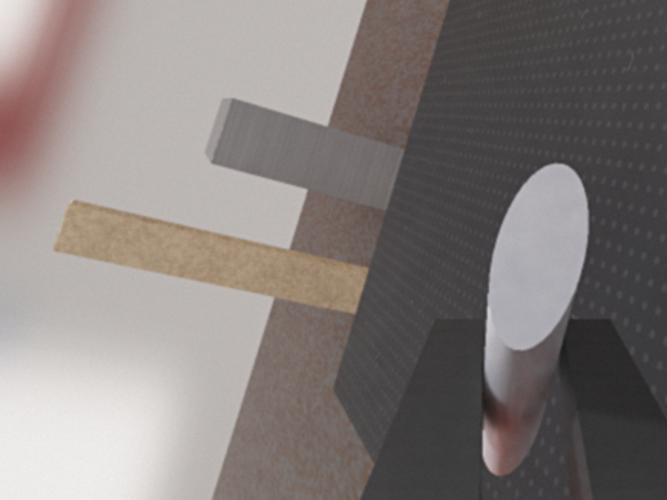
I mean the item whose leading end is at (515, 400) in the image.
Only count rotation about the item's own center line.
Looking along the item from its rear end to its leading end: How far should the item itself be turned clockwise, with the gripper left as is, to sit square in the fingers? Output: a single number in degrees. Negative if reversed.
-15.0
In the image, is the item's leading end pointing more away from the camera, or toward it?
Away
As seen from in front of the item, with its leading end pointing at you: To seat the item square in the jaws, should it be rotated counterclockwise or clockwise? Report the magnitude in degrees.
Clockwise, 15.0 deg
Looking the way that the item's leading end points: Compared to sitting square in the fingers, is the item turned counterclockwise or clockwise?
Clockwise
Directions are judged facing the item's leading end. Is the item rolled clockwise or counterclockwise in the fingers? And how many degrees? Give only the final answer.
Counterclockwise, 15.0 deg
